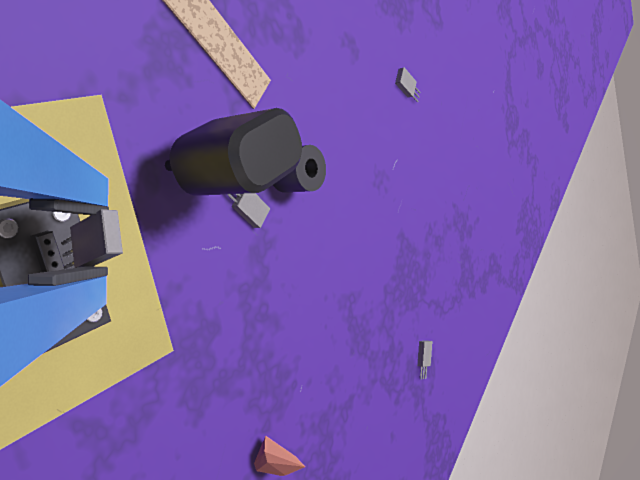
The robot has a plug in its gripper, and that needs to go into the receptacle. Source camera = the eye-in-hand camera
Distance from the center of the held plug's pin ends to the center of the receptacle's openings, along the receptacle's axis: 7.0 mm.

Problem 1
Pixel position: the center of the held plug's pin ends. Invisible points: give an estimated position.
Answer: (64, 255)

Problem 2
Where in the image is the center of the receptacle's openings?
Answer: (51, 253)

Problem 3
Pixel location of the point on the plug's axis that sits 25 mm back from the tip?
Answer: (108, 233)

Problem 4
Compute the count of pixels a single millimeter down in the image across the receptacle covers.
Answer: 3.4

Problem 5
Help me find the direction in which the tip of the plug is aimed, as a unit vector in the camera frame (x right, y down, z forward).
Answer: [-0.74, 0.24, 0.62]

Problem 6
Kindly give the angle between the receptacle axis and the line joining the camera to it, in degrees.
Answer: 24°

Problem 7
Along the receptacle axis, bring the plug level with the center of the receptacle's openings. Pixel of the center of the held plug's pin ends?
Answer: (53, 254)

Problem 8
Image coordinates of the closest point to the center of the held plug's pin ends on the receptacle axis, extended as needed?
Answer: (62, 254)

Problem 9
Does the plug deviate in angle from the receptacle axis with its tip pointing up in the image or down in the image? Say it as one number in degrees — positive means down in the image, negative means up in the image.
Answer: 15

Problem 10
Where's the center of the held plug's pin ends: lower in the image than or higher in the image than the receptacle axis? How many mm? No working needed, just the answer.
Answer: lower, 0.2 mm

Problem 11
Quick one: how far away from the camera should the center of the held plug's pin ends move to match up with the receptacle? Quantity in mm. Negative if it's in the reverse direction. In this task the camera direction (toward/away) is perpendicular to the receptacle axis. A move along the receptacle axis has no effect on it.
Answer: -0.8

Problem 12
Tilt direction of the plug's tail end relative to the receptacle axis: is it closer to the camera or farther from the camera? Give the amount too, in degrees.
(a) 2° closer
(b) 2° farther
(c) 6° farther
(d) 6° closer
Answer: a

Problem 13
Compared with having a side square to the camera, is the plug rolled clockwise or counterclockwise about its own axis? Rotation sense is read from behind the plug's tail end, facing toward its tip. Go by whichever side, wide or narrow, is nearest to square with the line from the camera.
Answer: clockwise

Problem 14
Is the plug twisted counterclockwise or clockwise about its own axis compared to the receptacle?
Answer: clockwise
